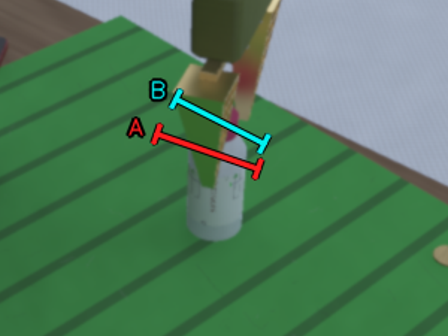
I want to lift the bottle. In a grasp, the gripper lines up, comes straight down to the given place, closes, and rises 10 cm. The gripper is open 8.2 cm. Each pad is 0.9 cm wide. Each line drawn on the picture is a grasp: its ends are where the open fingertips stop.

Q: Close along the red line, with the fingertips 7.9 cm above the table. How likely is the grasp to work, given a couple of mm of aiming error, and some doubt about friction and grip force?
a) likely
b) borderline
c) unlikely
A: c
